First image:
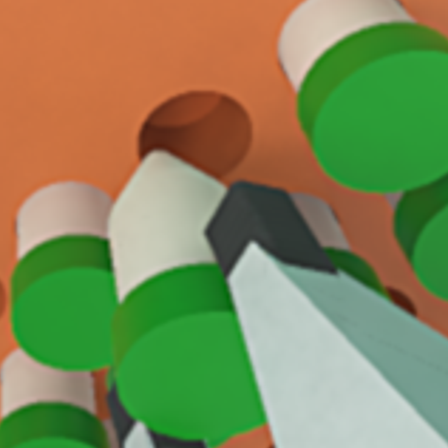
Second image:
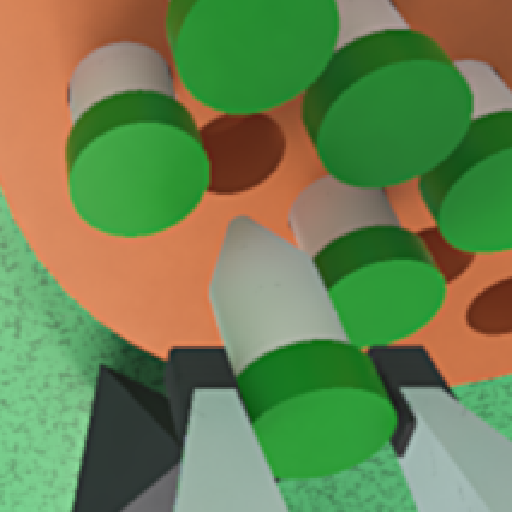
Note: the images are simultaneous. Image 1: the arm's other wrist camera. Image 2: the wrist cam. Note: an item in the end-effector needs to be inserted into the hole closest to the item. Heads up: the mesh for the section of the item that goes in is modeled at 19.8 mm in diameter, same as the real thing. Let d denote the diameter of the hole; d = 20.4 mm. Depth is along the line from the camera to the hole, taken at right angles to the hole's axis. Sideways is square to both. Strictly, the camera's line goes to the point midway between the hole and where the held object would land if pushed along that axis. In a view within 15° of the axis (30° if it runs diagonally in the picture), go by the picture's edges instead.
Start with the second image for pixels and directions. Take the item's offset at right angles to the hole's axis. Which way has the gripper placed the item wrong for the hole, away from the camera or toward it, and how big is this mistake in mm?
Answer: Away from the camera, 8.0 mm.
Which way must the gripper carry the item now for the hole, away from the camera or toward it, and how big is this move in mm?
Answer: Toward the camera, 8.0 mm.
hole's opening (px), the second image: [234, 154]
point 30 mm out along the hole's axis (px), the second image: [267, 248]
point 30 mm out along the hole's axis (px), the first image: [225, 232]
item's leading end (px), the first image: [157, 163]
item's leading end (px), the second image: [240, 225]
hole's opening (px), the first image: [194, 140]
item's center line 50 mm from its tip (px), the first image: [204, 361]
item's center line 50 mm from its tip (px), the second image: [311, 419]
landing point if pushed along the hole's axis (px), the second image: [228, 188]
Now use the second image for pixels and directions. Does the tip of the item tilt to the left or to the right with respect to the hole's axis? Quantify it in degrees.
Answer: left, 1 deg
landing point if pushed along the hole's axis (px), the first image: [148, 129]
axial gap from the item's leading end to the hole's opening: 12.3 mm
